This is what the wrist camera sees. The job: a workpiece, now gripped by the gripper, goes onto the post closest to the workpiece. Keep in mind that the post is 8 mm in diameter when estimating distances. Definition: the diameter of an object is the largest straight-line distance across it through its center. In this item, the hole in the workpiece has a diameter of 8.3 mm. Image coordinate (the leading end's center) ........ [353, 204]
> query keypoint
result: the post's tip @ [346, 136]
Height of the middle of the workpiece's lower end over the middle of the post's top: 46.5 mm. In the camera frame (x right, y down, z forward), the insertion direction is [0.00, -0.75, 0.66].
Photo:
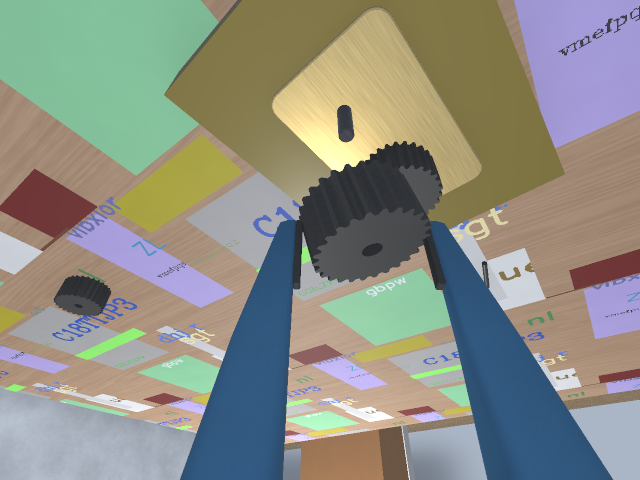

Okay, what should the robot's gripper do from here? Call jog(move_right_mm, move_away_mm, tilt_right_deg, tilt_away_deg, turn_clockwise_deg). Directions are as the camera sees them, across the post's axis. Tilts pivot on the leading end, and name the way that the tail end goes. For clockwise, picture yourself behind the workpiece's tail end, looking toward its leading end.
jog(-0.1, -2.8, -14, -8, 0)
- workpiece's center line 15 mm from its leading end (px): [364, 232]
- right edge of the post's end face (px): [353, 135]
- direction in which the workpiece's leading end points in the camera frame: [-0.25, -0.79, 0.56]
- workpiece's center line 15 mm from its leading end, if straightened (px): [355, 230]
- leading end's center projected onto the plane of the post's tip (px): [347, 141]
